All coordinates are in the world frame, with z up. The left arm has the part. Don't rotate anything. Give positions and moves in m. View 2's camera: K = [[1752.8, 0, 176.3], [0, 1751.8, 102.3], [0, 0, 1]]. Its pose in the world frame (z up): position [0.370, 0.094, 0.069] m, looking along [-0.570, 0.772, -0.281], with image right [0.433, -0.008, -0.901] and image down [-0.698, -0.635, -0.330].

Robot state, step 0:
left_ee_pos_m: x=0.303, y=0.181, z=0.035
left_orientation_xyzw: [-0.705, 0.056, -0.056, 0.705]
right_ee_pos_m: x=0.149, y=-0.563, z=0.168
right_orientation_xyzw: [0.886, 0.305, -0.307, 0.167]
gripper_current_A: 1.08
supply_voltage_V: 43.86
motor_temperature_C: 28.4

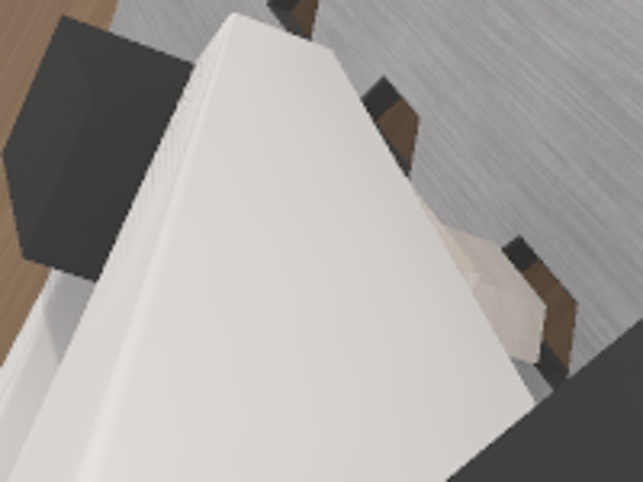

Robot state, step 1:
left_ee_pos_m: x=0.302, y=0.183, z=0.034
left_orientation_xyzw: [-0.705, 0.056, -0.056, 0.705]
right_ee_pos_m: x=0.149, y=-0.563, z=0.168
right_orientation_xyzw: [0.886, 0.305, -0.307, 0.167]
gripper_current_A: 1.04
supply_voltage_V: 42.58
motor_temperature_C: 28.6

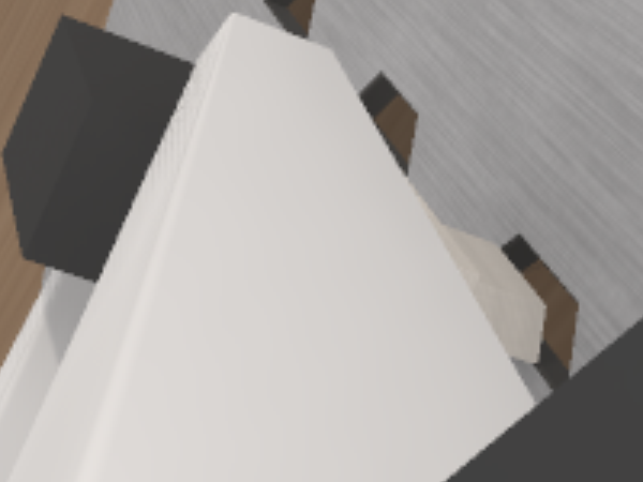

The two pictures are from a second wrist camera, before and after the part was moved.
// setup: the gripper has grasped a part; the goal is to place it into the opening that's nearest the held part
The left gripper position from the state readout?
x=0.302, y=0.183, z=0.034
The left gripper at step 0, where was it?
x=0.303, y=0.181, z=0.035
